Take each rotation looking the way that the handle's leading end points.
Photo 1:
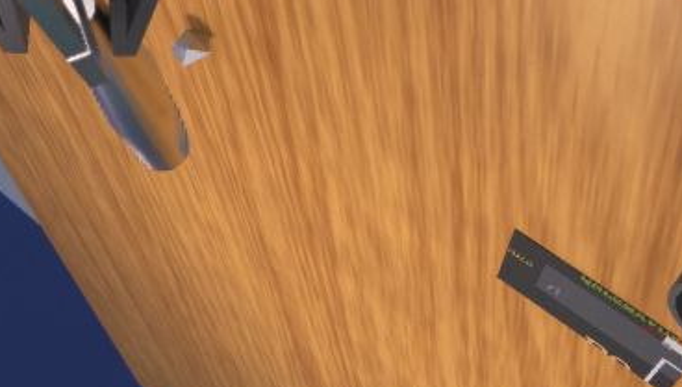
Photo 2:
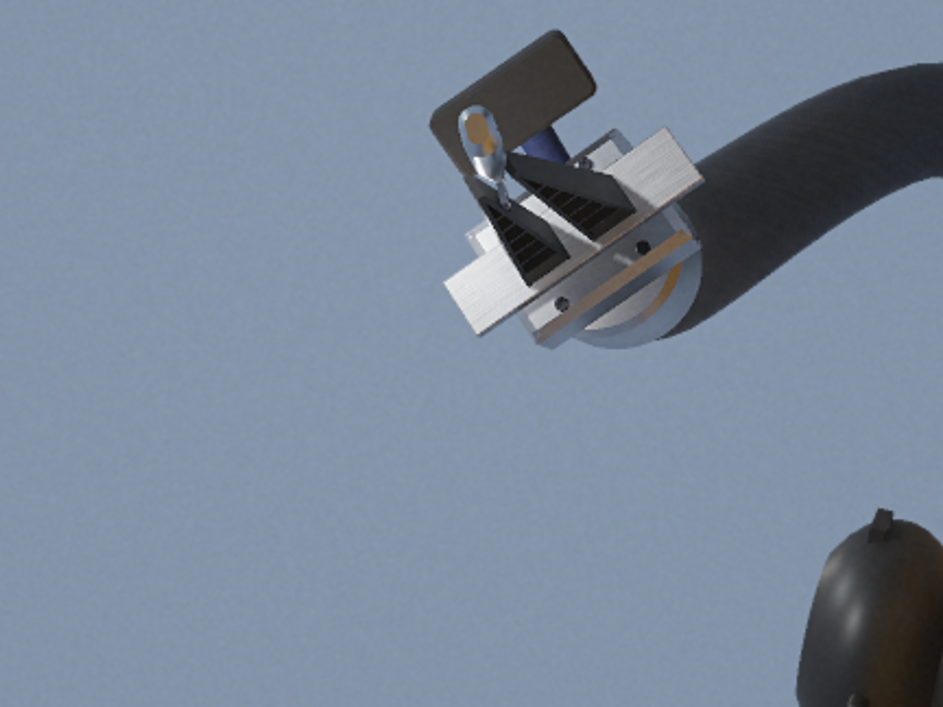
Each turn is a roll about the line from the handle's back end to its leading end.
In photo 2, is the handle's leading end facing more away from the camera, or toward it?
toward
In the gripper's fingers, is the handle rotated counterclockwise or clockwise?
counterclockwise
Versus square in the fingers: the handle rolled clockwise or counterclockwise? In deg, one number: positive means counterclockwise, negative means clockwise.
20.5
